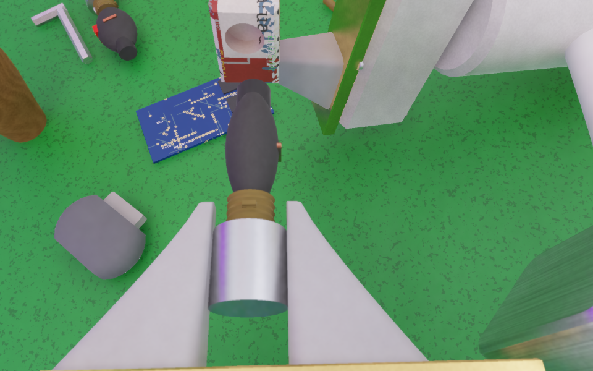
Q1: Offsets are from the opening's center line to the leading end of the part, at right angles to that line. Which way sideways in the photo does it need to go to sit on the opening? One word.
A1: left
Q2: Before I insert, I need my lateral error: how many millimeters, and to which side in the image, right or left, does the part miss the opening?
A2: 4 mm, right
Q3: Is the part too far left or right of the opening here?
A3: right
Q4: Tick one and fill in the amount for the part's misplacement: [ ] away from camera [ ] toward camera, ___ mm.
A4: Away from camera, 11 mm
